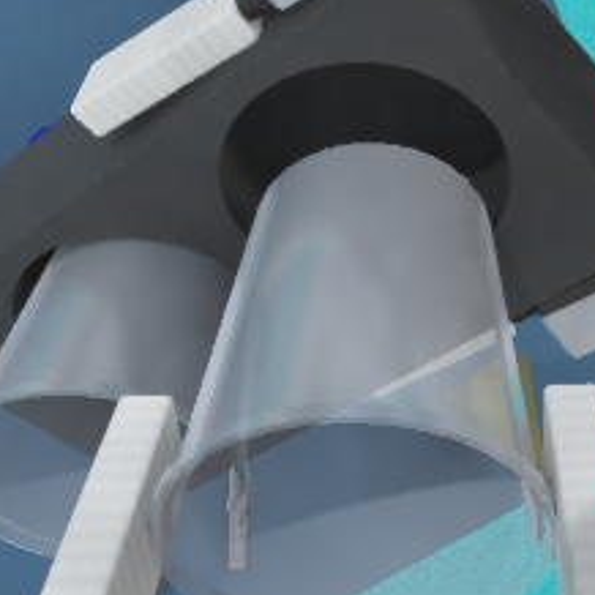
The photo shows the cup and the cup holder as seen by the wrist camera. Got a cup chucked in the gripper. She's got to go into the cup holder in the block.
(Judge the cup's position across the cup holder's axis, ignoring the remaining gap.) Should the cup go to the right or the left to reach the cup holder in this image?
The left
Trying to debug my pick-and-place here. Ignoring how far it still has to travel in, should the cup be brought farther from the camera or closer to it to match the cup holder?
Closer
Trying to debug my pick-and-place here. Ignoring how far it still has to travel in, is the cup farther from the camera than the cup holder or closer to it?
Farther
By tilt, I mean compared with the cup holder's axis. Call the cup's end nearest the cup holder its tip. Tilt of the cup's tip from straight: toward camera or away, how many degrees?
Away, 1.7°
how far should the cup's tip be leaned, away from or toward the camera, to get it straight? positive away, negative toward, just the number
-1.7°
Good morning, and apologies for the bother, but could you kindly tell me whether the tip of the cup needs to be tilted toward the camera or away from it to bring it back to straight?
Toward
